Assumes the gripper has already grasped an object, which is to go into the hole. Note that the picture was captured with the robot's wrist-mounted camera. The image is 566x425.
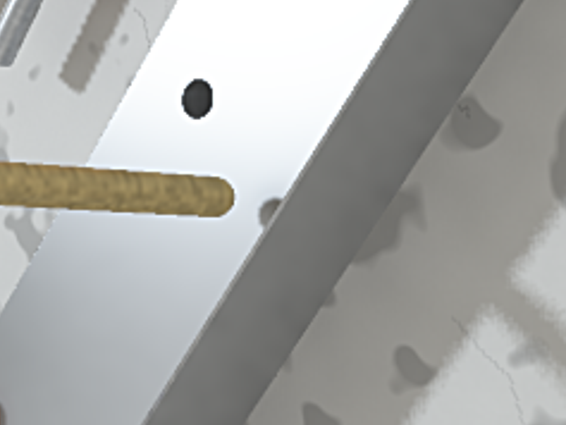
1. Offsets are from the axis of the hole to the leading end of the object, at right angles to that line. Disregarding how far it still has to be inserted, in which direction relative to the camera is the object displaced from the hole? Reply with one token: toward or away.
toward
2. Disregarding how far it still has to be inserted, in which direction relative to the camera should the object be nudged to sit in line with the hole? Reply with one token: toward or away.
away
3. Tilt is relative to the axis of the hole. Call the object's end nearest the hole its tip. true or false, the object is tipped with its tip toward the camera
true
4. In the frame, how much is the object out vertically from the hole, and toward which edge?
10.0 mm, toward the bottom edge
